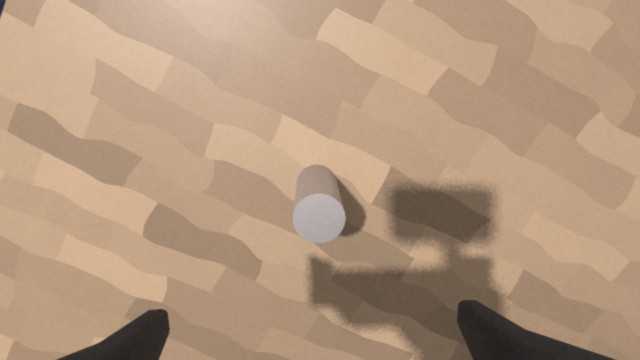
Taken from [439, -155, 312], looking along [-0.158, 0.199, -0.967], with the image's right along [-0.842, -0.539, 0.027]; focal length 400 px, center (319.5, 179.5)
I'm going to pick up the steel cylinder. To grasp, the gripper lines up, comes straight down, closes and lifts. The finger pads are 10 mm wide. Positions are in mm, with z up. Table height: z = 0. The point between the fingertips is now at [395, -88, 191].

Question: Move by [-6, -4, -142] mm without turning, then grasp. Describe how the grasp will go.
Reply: It's held firmly, and lifts cleanly.

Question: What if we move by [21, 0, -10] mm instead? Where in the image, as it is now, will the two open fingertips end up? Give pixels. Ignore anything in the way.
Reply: [125, 277] and [402, 269]

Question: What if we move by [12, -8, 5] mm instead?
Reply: [140, 293] and [447, 284]

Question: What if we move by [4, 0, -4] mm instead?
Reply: [163, 309] and [445, 300]

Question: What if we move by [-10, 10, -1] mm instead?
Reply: [181, 352] and [460, 343]

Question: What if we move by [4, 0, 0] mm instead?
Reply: [158, 315] and [448, 307]

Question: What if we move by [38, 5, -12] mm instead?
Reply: [78, 263] and [355, 255]

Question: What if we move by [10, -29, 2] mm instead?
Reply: [181, 242] and [490, 234]

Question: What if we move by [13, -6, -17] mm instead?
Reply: [159, 266] and [422, 259]
